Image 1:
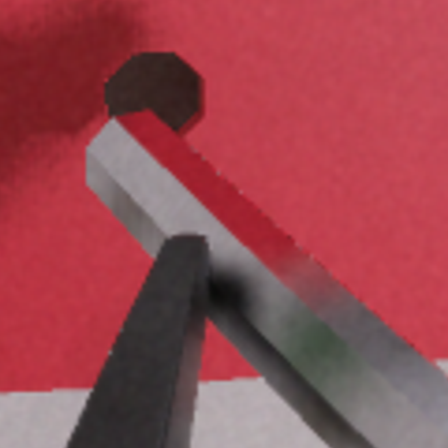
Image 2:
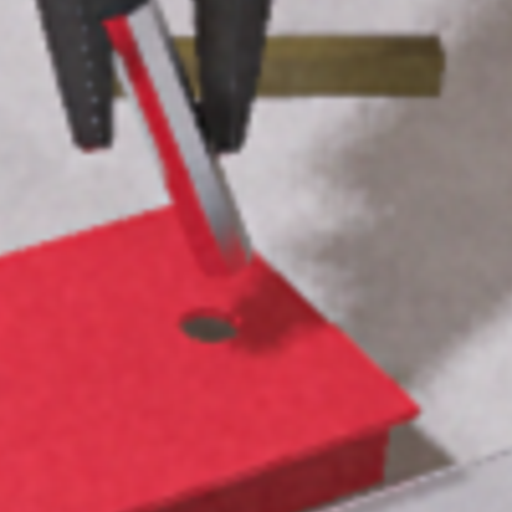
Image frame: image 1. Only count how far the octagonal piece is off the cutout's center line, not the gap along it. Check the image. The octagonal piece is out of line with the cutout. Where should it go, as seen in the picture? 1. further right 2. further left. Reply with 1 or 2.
1
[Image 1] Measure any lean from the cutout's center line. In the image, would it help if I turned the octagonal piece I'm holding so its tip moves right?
Yes
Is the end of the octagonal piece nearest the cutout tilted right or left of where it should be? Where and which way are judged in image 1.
left
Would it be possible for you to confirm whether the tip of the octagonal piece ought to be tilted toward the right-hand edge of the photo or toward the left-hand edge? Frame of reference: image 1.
It ought to be tilted toward the right-hand edge.
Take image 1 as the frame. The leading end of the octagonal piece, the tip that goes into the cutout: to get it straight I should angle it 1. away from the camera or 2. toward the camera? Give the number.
1
